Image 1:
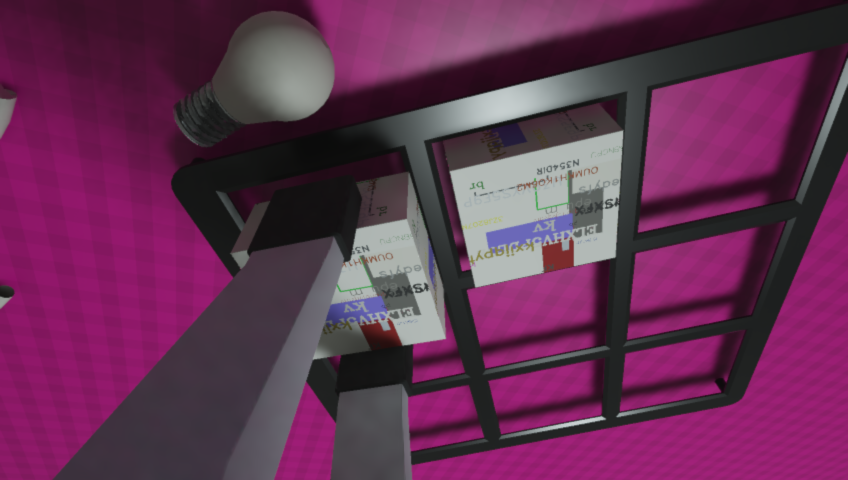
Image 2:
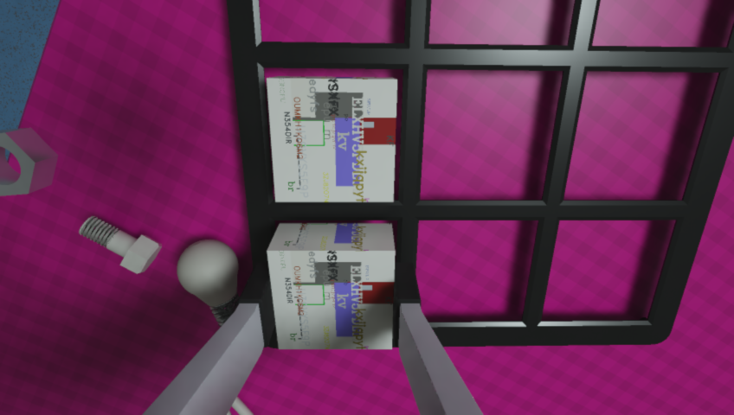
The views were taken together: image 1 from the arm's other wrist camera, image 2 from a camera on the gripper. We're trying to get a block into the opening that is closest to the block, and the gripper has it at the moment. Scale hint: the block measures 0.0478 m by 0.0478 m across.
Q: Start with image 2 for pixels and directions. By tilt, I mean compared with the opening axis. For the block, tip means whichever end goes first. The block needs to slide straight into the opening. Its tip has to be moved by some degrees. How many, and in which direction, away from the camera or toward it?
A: 4 degrees, away from the camera.
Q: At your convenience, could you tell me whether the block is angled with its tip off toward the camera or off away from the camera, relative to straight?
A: Toward
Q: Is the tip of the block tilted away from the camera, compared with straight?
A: No
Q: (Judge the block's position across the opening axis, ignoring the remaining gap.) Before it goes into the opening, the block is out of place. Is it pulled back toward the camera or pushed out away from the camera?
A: Pulled back
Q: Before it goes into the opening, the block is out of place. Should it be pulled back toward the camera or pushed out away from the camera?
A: Pushed out
